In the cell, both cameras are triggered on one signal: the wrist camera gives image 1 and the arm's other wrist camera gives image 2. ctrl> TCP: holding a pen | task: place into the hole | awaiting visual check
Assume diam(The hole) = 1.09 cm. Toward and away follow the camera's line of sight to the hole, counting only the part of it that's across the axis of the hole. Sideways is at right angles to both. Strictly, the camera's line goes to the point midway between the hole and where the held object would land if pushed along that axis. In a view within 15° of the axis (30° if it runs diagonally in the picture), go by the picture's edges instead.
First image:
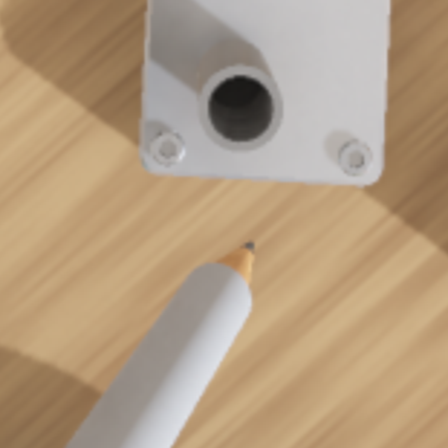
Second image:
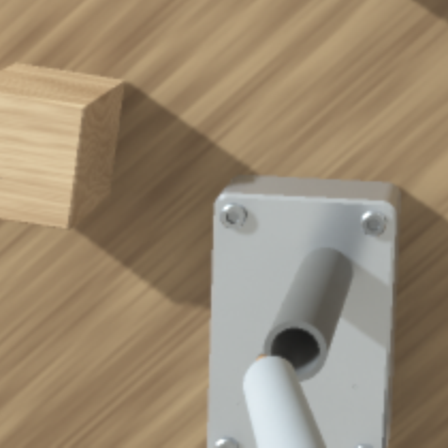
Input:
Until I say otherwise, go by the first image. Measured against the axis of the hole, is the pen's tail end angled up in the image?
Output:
no
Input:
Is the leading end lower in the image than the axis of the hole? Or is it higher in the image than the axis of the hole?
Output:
lower
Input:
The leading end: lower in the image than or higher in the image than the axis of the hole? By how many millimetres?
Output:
lower, 14.4 mm
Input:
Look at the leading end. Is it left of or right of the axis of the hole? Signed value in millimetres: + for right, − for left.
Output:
+0.4
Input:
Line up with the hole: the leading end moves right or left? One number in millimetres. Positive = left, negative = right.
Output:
+0.4
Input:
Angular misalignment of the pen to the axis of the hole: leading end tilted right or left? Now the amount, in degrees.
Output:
right, 17 degrees
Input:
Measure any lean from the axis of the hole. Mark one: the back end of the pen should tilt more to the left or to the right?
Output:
right
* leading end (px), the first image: [250, 244]
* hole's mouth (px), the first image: [240, 108]
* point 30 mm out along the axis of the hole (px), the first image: [247, 138]
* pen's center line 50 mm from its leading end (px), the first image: [138, 417]
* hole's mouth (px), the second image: [295, 351]
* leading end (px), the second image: [261, 356]
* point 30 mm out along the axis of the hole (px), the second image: [267, 420]
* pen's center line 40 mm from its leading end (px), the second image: [283, 424]
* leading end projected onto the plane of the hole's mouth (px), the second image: [292, 288]
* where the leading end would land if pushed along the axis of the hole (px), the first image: [243, 197]
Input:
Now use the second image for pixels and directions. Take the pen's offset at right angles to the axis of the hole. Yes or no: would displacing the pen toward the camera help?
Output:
No
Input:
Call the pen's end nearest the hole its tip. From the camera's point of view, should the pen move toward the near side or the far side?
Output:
Toward the far side.
